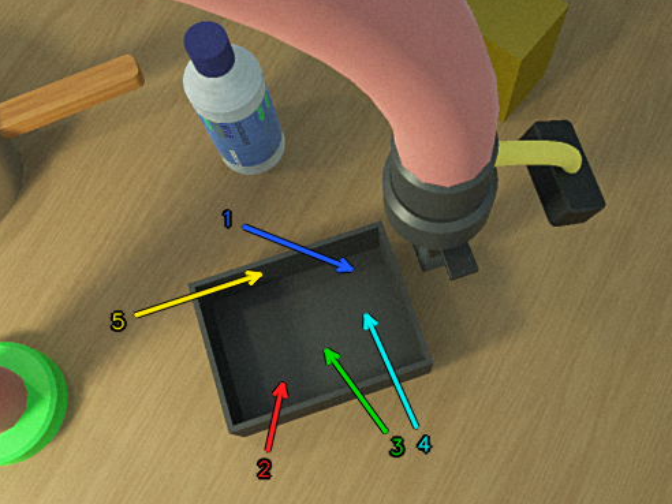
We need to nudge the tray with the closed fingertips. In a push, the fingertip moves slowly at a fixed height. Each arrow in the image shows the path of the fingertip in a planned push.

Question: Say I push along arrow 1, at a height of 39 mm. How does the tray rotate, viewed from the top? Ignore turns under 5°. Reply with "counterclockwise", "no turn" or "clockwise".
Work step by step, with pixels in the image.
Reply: The push goes from (244, 226) to (350, 268).
In the image, it goes mostly right.
The center of mass is at (313, 331). Projected to the push's height, it's at (309, 324).
The push's line passes above the center of mass.
Pushing right, above the center of mass, turns it clockwise.
Answer: clockwise
